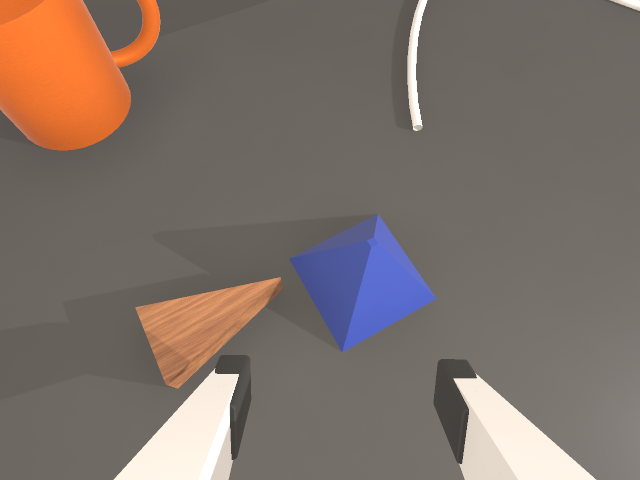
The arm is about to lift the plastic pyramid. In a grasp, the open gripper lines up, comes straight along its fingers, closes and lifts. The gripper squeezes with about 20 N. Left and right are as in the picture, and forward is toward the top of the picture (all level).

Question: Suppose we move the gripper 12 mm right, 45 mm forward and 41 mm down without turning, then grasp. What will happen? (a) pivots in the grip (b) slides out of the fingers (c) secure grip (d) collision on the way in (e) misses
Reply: b
